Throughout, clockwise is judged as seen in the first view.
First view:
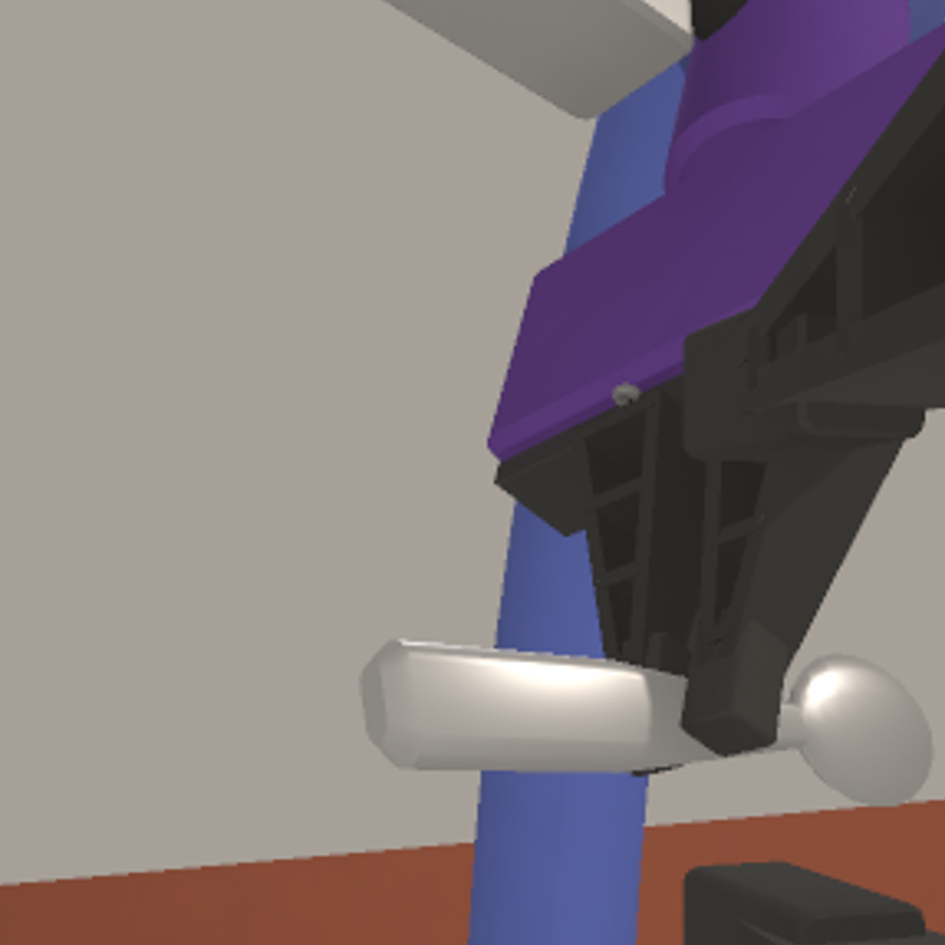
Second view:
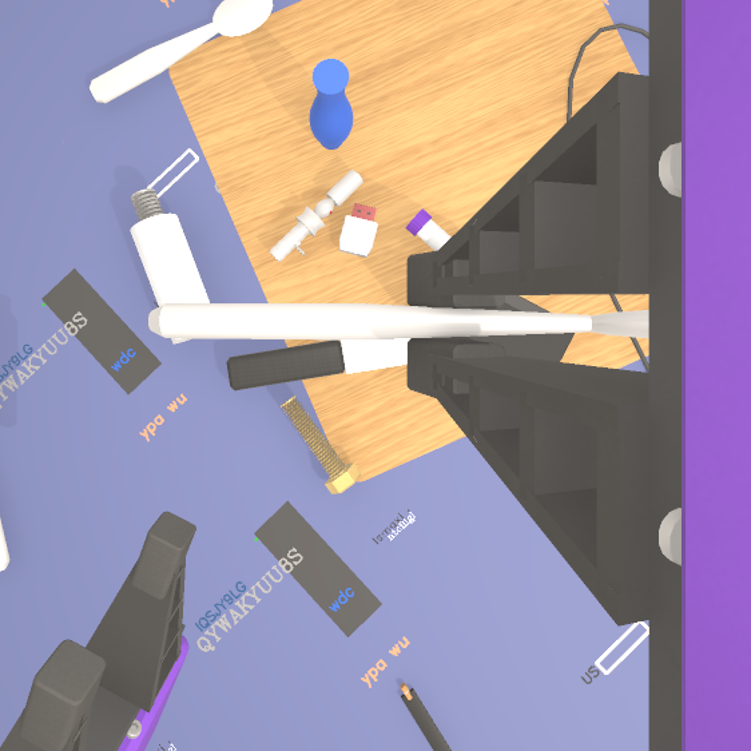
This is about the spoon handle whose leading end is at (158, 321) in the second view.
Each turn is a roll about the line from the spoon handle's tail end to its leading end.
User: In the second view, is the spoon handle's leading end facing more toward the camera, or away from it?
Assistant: Away
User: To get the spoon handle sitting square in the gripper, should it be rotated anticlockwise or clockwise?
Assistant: Clockwise
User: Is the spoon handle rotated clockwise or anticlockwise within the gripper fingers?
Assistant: Anticlockwise
